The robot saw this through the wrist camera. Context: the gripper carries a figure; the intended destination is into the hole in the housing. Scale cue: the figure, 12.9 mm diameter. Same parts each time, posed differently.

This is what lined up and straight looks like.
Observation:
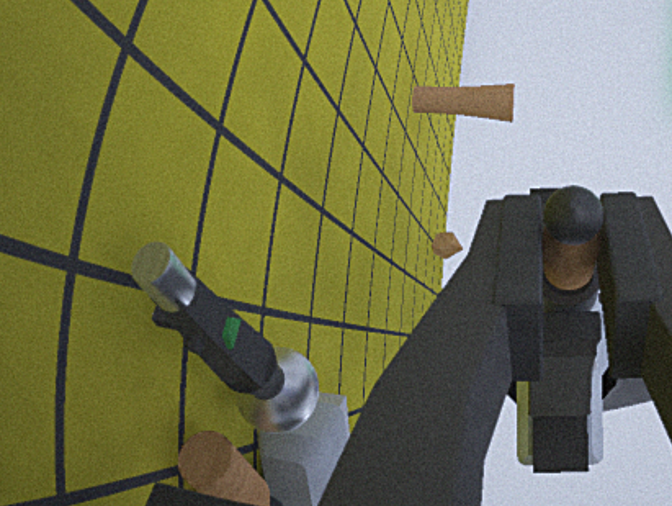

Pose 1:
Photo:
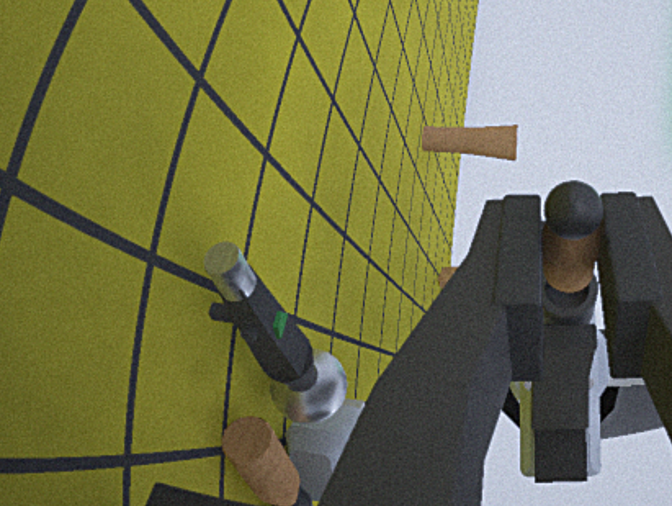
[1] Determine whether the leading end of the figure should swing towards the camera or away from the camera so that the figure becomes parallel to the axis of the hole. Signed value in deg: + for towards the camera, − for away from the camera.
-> 2
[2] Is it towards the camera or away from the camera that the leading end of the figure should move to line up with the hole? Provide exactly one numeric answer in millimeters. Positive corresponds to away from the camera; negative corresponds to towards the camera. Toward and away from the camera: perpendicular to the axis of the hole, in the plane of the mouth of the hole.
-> 3.3
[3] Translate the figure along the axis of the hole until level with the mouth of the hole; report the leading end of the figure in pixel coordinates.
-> (566, 298)

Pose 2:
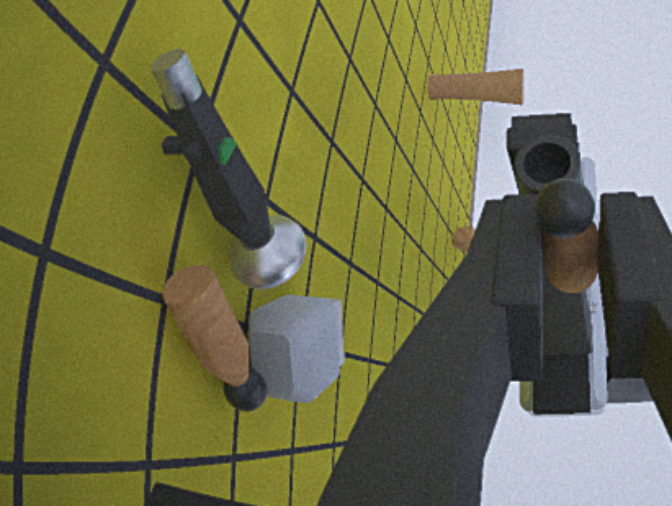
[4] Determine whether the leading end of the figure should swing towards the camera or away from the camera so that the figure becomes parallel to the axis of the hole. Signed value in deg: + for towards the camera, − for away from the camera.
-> 1
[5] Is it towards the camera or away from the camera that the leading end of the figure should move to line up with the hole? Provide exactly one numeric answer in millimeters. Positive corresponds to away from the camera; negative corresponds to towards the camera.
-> 33.1
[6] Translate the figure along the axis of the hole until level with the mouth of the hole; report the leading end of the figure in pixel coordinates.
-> (573, 271)
